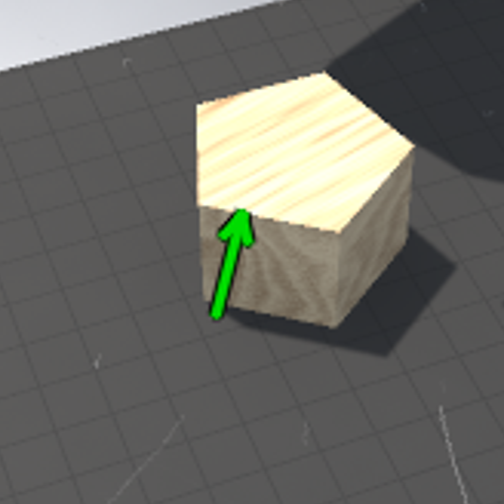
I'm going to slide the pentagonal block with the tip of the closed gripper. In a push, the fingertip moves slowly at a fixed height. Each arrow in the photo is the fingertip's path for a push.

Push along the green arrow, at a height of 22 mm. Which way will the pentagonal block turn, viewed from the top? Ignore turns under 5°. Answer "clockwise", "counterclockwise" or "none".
clockwise

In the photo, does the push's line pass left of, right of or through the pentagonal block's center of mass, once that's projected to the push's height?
Left of it

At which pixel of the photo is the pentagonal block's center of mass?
(294, 200)

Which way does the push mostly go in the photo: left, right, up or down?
up
